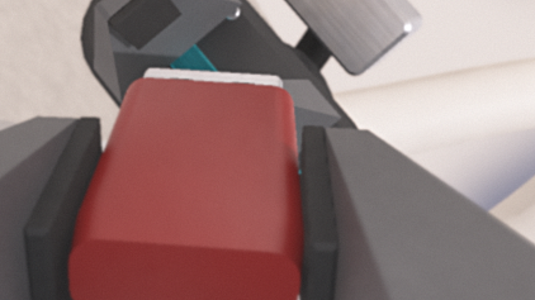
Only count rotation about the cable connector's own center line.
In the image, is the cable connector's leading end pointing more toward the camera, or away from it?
Away

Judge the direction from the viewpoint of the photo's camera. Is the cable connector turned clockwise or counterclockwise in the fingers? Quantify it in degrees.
2.0 degrees clockwise
